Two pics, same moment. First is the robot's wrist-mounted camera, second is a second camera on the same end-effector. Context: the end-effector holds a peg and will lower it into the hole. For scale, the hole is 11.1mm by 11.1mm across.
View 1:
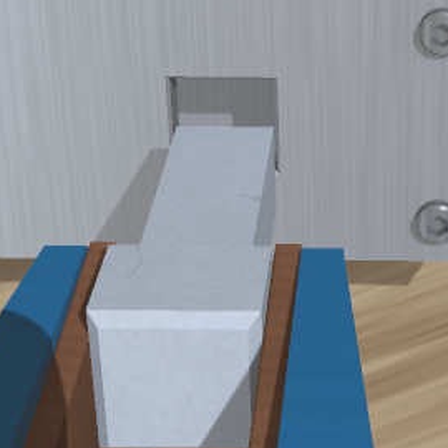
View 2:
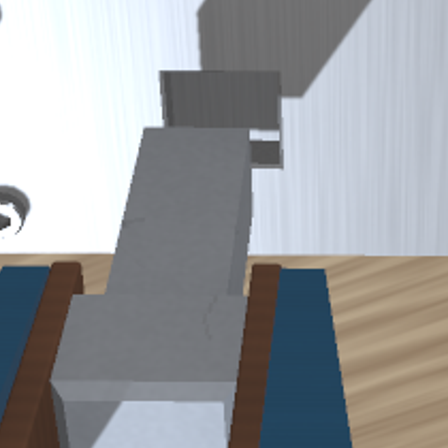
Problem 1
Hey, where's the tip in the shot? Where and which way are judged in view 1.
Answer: x=227, y=168
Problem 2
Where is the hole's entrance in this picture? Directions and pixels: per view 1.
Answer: x=223, y=126
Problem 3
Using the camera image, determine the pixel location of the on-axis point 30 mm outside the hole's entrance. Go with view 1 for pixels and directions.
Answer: x=184, y=284
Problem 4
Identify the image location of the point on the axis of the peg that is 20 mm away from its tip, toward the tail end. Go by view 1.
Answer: x=202, y=278
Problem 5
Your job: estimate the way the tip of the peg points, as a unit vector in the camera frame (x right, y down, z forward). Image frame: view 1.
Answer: [-0.01, -0.43, 0.91]
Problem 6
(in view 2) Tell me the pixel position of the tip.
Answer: x=199, y=169
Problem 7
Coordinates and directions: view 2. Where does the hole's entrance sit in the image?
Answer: x=222, y=120
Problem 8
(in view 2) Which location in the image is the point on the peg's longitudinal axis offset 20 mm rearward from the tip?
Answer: x=174, y=314
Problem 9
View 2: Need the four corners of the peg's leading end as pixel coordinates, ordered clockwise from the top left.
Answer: x=144, y=126, x=249, y=128, x=253, y=210, x=151, y=209
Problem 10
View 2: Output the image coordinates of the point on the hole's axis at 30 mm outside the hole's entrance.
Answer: x=188, y=330
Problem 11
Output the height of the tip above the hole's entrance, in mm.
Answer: 9
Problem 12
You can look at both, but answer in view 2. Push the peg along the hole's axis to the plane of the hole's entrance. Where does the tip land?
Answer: x=208, y=117
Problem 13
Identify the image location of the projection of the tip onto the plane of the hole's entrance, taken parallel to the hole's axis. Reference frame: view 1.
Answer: x=236, y=129
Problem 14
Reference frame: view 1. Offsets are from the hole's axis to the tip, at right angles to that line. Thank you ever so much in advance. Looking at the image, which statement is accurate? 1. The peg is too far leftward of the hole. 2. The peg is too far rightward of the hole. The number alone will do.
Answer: 2
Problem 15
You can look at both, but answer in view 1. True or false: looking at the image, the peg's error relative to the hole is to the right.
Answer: True
